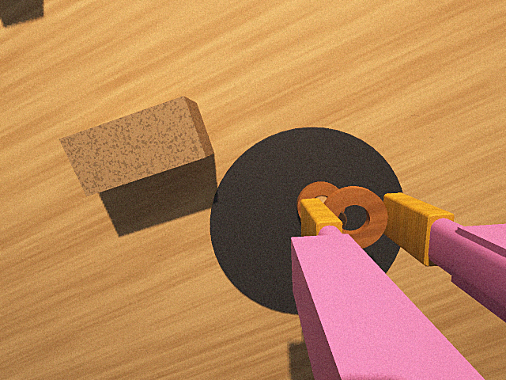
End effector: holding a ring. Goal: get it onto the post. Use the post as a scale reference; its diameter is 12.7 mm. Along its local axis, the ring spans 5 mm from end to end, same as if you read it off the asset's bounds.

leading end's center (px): (351, 216)
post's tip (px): (335, 221)
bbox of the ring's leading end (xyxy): [319, 186, 383, 245]
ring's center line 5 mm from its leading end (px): (353, 219)
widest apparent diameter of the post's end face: 21 px
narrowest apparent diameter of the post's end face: 20 px
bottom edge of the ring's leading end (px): (348, 245)
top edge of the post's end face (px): (336, 211)
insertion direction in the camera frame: [0.00, -0.24, 0.97]
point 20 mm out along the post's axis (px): (348, 235)
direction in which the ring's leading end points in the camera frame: [0.09, -0.25, 0.96]
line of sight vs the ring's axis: 22 deg
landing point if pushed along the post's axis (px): (344, 210)

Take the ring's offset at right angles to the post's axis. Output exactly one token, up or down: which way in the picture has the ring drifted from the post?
up

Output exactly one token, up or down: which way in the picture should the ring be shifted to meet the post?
down

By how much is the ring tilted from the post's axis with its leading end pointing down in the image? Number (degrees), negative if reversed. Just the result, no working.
-1
